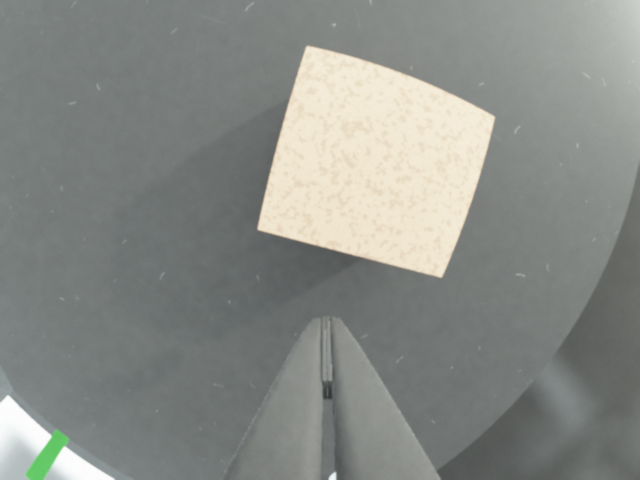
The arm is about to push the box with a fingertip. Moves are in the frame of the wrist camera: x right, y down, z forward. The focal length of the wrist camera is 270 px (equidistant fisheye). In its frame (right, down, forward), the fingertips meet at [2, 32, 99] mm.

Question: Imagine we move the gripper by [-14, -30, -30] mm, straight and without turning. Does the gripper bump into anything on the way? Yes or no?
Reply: No
